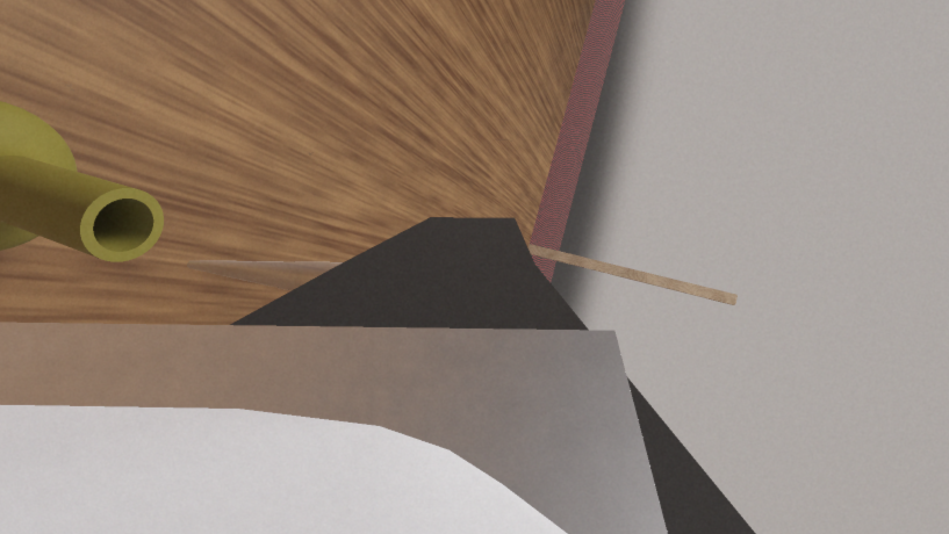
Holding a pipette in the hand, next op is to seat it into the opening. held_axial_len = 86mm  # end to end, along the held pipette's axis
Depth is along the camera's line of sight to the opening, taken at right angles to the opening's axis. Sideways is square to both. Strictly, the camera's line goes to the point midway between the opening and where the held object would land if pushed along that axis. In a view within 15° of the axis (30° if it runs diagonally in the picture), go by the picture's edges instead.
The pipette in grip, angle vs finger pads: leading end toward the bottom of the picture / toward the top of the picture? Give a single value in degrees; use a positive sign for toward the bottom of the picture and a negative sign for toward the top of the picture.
+3
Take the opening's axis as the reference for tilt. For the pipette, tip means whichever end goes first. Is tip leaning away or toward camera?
toward
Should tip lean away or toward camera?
away
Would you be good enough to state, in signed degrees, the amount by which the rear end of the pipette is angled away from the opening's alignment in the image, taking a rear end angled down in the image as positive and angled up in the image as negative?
-10°
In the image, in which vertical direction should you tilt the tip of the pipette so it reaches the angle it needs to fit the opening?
Up
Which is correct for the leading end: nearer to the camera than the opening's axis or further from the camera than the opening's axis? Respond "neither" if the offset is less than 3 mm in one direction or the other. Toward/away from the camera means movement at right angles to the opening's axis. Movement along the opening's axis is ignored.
further
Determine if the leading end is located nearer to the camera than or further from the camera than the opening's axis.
further
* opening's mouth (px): (124, 225)
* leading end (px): (190, 264)
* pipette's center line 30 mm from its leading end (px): (294, 276)
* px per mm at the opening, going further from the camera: 4.0
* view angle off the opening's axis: 33°
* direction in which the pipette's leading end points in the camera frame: [-0.97, -0.07, 0.24]
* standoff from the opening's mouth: 0.020 m
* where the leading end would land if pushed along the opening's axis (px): (137, 245)
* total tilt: 10°
